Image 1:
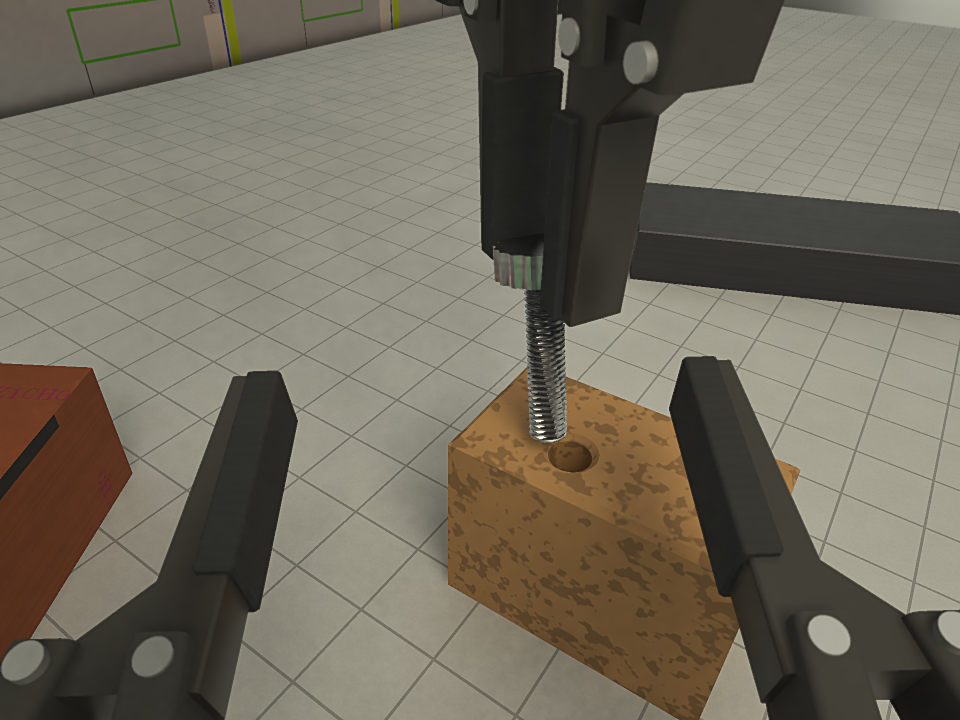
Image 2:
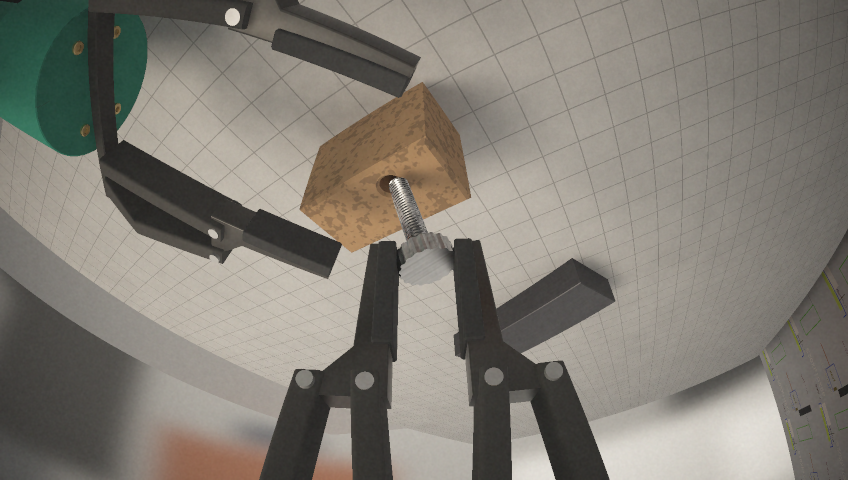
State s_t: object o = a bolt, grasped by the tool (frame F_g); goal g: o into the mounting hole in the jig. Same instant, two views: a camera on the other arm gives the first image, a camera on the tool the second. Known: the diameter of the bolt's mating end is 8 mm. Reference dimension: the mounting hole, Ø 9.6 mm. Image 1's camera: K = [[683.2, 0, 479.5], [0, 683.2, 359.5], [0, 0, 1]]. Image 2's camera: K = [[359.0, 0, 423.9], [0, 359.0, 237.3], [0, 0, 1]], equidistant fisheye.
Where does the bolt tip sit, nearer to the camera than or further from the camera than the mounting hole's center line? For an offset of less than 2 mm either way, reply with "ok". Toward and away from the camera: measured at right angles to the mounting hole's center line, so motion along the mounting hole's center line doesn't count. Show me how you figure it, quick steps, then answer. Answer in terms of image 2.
Image 2: tip at [398, 184], mounting hole at [391, 186]
Image 1: tip at [548, 434], mounting hole at [570, 451]
Let g be the gap along the axis, d the offset away from image 2's camera, and s the offset to the right in image 2
s ≈ 2.8 mm
In image 2 it looks -0.9 mm out along the axis: 0.65 g + 0.76 d - 0.01 s = -0.9
In image 1 it looks -5.2 mm across the axis (right is positive): 0.86 d - 0.52 s = -5.2
Solving: g = 3.7 mm, d = -4.4 mm
=> nearer
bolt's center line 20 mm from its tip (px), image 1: [545, 347]
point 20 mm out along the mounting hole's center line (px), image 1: [581, 378]
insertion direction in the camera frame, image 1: [-0.03, 0.81, 0.59]
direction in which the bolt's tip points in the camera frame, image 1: [0.06, 0.92, 0.38]
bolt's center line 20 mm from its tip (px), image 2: [411, 220]
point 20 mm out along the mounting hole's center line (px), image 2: [388, 222]
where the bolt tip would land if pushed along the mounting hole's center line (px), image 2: [398, 178]
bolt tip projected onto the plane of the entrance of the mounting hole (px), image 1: [546, 447]
